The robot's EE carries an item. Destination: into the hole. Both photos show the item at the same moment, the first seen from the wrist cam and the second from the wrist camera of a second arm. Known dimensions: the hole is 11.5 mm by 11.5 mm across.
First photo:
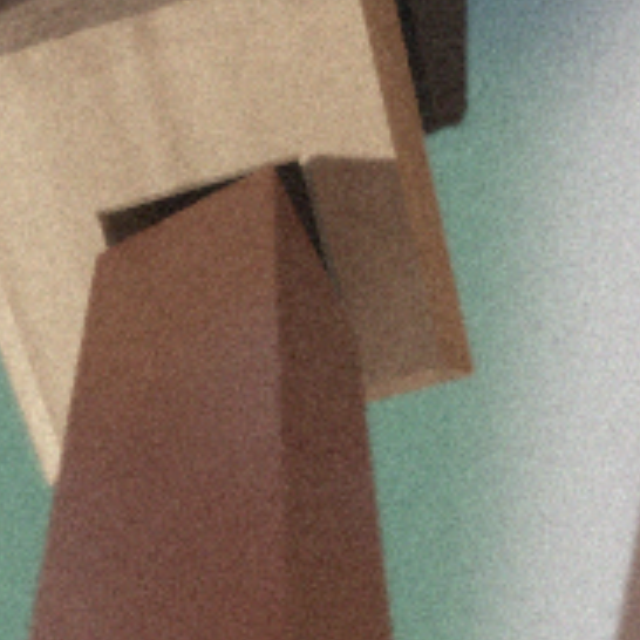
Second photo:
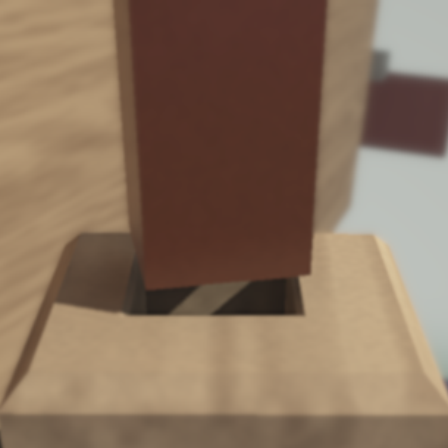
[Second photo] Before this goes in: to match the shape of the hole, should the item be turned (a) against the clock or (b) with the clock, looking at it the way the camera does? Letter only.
b

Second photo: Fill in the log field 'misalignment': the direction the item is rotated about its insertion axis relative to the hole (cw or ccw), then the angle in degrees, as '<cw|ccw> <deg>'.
ccw 12
